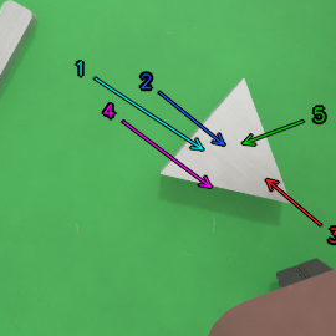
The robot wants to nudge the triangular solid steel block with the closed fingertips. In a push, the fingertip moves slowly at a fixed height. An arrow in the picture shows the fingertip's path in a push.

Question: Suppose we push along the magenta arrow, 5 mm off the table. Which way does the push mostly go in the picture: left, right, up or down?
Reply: right

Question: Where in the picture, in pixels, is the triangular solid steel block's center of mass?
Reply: [229, 150]

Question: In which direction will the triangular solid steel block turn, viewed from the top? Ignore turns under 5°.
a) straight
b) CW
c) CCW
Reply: c
